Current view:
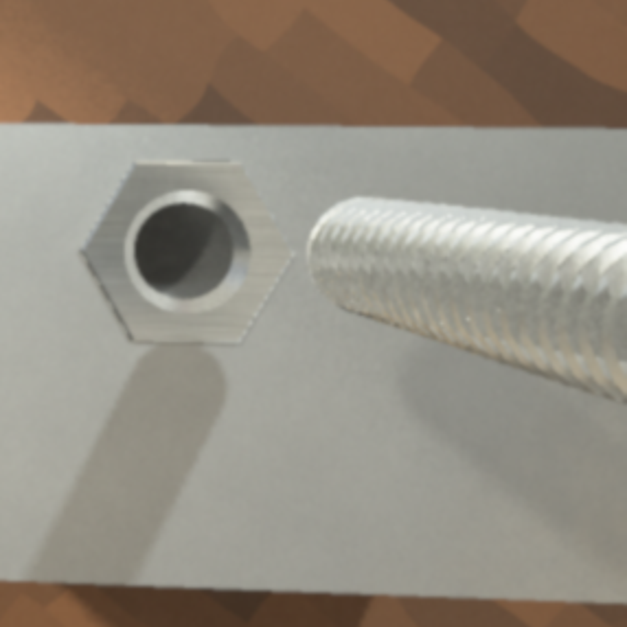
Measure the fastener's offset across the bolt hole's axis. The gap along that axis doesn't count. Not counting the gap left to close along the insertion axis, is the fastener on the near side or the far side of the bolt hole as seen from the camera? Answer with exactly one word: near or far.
far

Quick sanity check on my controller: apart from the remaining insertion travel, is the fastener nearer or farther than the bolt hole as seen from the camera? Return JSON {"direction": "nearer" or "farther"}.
{"direction": "farther"}

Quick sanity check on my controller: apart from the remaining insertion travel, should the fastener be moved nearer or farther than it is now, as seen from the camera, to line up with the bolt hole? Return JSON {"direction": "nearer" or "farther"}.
{"direction": "nearer"}

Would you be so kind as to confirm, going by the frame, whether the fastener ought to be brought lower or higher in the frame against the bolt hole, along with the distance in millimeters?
Lower, 6.3 mm

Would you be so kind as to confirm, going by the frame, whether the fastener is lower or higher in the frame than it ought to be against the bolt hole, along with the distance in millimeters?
Higher, 6.3 mm
